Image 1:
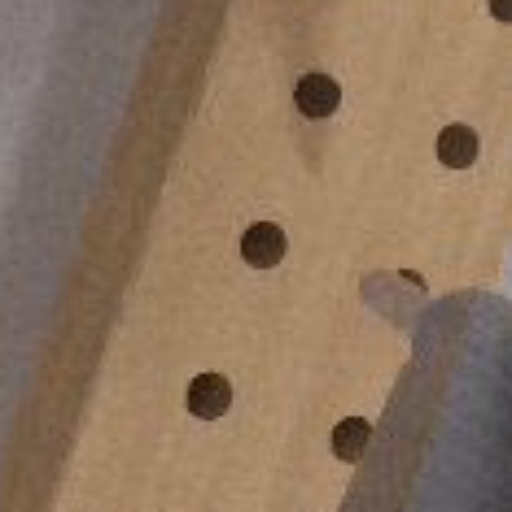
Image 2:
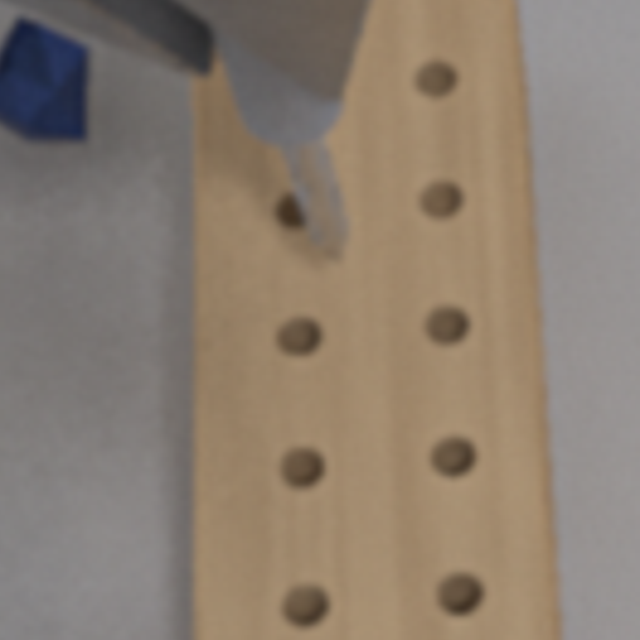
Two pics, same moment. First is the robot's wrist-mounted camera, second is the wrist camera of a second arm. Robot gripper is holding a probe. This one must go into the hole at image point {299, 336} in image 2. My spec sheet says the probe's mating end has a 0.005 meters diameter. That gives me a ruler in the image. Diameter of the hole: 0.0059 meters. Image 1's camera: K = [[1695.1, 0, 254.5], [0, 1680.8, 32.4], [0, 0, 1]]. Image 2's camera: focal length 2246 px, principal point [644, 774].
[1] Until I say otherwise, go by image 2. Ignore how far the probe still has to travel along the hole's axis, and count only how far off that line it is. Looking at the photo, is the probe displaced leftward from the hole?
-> No
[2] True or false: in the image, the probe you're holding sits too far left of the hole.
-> False
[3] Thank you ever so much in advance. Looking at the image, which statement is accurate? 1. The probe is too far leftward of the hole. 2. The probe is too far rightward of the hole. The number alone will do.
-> 2
